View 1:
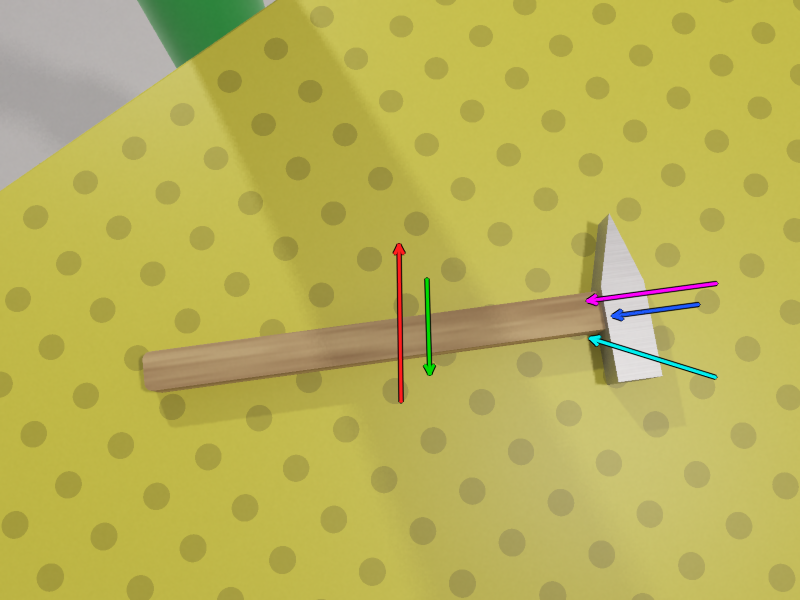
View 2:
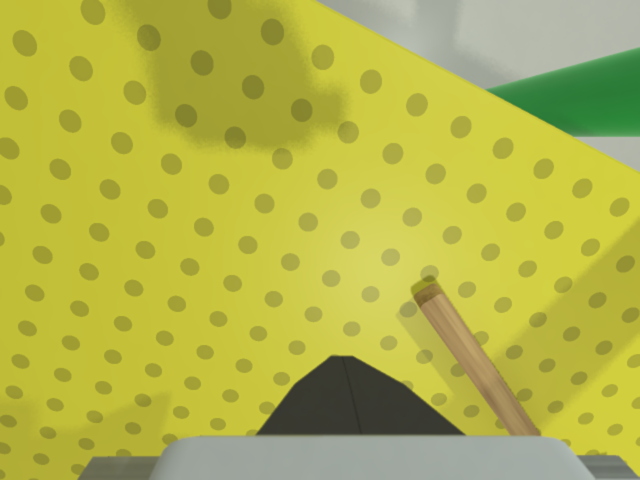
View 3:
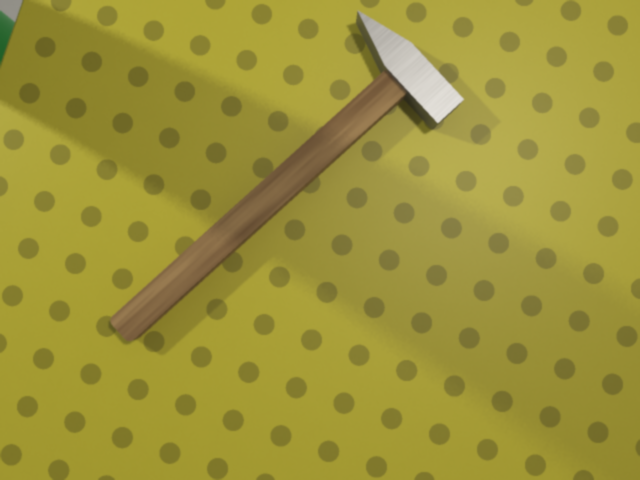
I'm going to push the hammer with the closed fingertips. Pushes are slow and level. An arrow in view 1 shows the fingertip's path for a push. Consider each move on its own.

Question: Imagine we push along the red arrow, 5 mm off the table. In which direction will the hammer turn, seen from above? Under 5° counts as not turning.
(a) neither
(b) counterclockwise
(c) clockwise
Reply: c

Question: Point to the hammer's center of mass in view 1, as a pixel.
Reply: [584, 318]

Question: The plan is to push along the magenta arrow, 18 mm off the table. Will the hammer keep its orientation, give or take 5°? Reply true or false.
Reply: false

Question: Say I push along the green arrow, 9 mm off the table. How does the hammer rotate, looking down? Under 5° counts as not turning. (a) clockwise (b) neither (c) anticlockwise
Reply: c
